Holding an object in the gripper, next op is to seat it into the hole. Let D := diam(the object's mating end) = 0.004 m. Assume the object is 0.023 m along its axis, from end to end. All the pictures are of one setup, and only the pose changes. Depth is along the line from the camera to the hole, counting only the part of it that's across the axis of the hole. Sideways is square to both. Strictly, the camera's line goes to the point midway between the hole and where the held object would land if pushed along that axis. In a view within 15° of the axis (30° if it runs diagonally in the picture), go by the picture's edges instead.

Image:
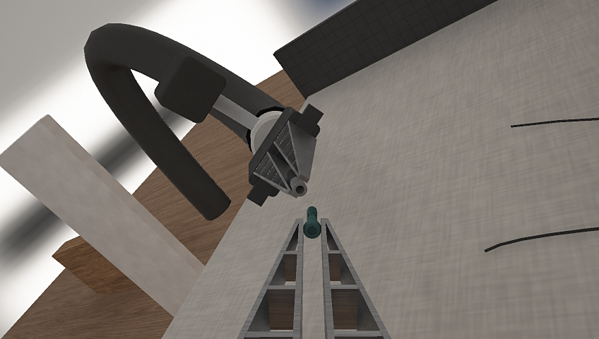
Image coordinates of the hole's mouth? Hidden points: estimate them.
(300, 189)

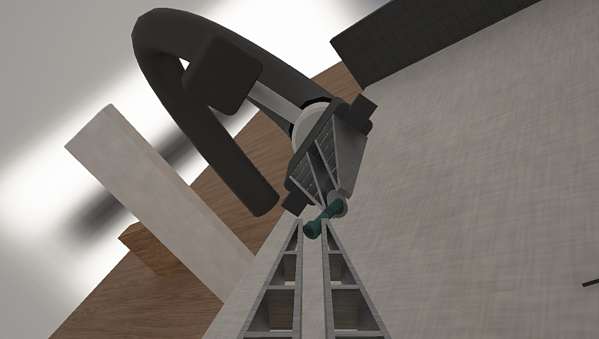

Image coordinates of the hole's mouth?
(338, 209)

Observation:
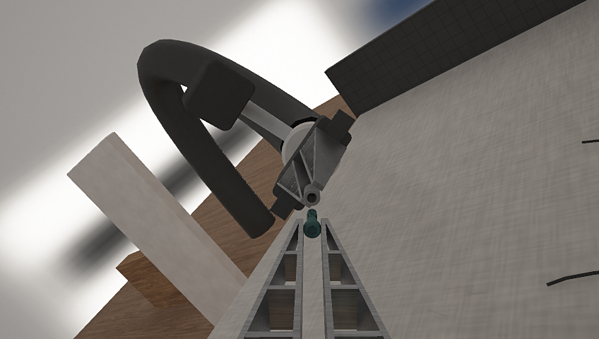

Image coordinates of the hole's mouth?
(311, 197)

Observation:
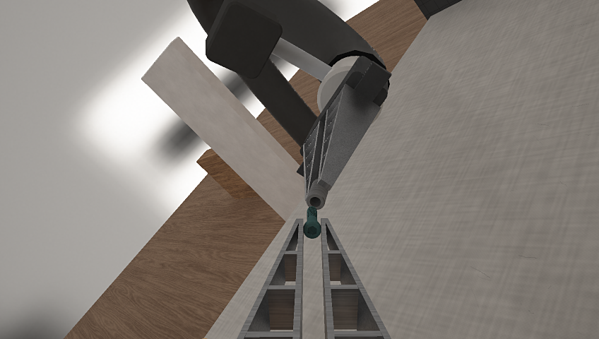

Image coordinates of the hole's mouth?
(315, 202)

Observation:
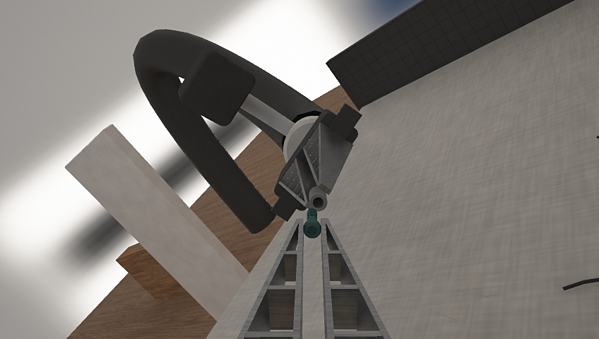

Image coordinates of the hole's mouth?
(318, 202)

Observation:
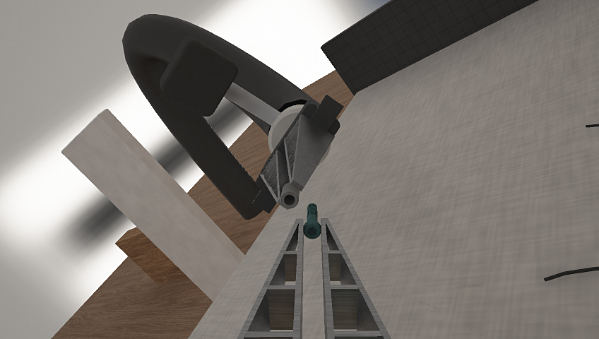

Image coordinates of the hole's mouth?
(289, 199)

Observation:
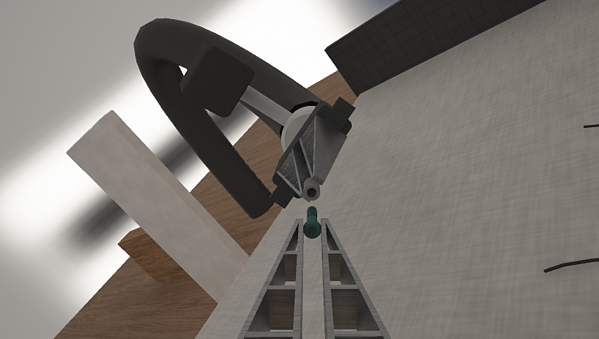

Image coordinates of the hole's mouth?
(311, 192)

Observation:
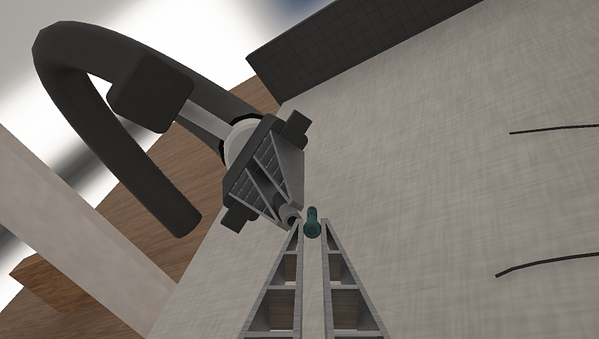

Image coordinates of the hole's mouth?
(292, 221)
